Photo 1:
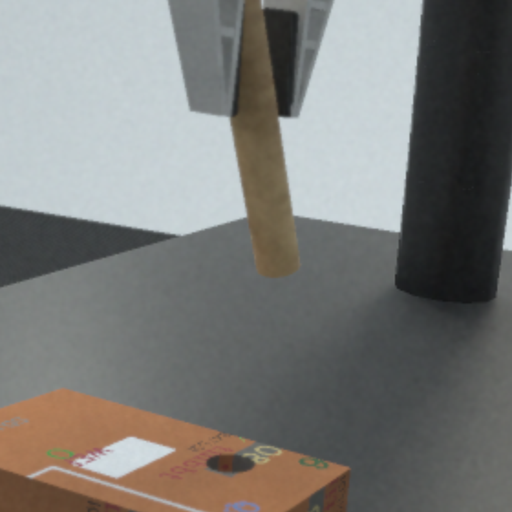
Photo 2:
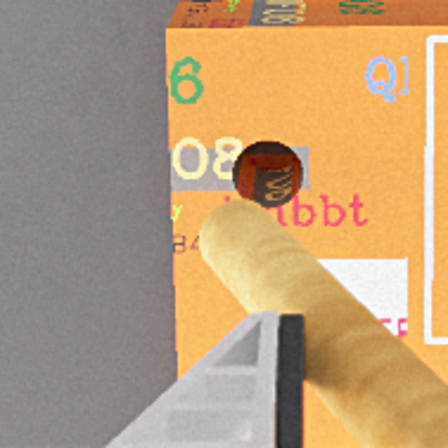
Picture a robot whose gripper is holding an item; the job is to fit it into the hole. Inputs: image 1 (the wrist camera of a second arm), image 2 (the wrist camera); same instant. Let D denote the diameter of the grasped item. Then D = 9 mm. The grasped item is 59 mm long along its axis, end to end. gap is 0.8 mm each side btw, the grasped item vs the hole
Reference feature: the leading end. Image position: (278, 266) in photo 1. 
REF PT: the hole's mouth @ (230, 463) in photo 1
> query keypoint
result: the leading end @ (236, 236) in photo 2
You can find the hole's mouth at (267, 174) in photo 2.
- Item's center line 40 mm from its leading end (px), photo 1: (247, 76)
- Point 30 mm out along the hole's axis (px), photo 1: (239, 332)
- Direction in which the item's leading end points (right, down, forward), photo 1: [0.02, 0.81, 0.59]
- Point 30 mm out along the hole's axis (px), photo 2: (261, 246)
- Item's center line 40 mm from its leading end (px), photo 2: (378, 388)
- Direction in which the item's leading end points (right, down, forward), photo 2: [-0.36, -0.23, 0.90]
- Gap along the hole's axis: 45 mm
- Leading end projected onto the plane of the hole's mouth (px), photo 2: (251, 129)
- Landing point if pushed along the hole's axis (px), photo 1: (263, 468)
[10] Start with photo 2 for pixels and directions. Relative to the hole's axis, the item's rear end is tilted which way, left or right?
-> Right
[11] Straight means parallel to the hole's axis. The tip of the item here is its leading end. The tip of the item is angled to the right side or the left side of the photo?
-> It is angled to the left side.
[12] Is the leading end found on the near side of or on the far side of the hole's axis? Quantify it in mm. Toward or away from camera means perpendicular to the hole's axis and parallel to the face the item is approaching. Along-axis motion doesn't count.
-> Near side, 7 mm
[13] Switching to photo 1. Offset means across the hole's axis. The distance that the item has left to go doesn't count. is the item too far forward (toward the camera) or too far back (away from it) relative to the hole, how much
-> too far forward, 2 mm
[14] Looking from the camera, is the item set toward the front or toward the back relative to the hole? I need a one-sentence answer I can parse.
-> It is set toward the front.
